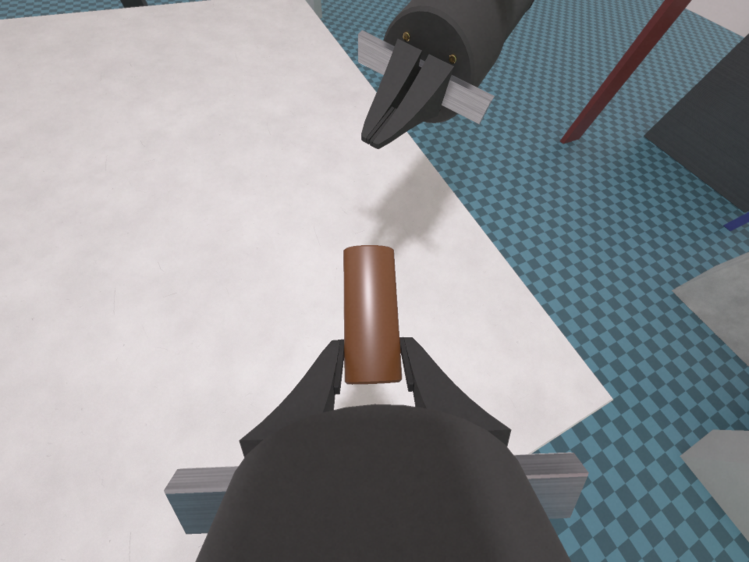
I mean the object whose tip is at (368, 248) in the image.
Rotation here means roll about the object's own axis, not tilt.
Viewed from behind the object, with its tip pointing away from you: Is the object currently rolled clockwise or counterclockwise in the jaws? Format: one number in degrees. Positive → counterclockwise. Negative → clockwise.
-5
